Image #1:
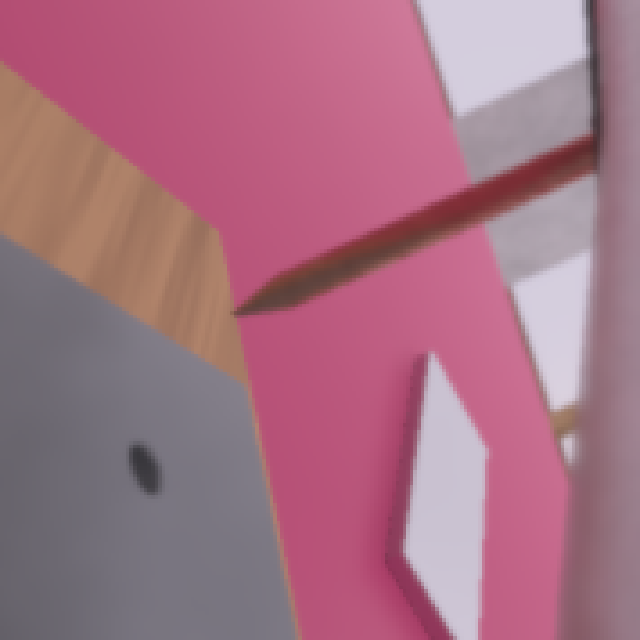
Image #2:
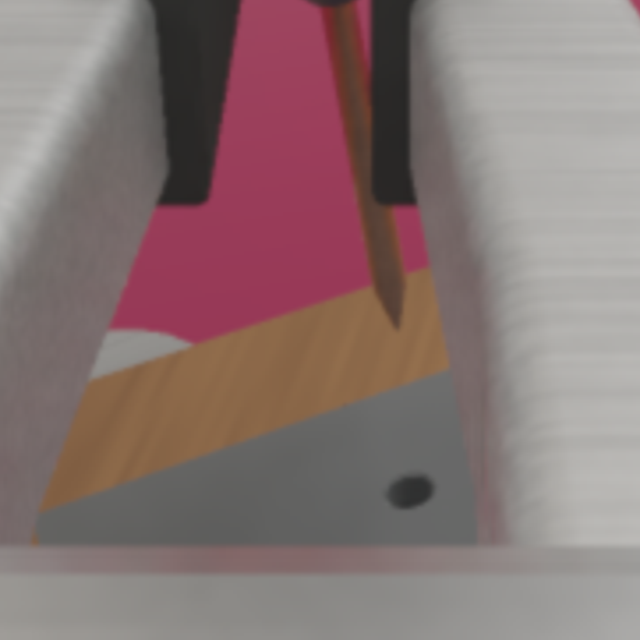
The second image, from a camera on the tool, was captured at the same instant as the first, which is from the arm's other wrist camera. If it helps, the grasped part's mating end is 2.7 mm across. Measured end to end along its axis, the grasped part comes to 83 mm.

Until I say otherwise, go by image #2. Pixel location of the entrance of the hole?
(409, 490)
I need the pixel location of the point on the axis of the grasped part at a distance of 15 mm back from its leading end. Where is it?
(367, 162)
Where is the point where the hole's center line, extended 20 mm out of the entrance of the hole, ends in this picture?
(364, 259)
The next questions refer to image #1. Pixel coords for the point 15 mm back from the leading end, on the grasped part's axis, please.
(420, 230)
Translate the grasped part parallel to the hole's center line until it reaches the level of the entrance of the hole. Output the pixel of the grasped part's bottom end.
(154, 350)
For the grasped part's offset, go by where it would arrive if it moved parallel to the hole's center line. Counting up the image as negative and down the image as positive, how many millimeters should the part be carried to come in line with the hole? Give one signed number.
+7 mm
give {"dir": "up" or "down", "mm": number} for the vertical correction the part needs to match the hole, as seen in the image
{"dir": "down", "mm": 7}
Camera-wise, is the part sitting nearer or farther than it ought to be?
farther
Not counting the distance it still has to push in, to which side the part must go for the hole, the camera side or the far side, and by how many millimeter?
To the camera side, 8 mm.
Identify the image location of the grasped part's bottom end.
(233, 314)
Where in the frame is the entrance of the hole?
(146, 468)
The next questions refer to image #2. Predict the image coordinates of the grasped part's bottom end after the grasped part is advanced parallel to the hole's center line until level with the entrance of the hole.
(410, 398)
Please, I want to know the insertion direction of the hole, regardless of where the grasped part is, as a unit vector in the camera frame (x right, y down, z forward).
[0.16, 0.93, 0.34]
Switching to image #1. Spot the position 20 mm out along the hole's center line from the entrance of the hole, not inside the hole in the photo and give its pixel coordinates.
(414, 350)
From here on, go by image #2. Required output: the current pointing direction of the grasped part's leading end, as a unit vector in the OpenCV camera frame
[0.15, 0.93, 0.34]
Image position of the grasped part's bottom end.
(397, 329)
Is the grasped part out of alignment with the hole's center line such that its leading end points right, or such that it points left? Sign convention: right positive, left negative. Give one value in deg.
0
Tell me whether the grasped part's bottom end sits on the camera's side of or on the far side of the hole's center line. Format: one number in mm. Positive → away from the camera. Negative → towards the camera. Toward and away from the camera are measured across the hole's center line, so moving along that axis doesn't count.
11
